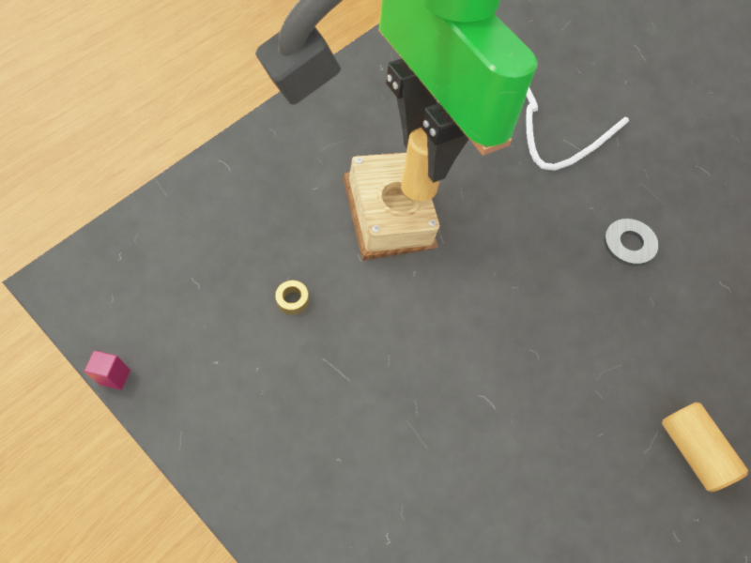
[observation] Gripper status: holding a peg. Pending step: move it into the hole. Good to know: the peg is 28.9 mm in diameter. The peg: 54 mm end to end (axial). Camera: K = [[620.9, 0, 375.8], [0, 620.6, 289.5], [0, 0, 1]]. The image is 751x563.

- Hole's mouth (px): (399, 196)
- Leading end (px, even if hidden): (418, 188)
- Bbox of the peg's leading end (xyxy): [403, 176, 434, 200]
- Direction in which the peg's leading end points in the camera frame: [-0.08, 0.53, 0.84]
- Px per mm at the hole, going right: 1.3
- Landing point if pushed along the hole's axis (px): (418, 191)
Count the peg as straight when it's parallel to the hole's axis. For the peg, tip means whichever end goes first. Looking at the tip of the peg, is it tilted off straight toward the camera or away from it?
Toward
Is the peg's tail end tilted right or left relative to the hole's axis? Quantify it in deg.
Left, 4°
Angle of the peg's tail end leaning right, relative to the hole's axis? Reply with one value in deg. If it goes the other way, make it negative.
-4
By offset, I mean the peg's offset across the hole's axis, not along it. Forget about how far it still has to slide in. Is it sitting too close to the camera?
No
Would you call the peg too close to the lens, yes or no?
No
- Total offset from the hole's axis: 17 mm
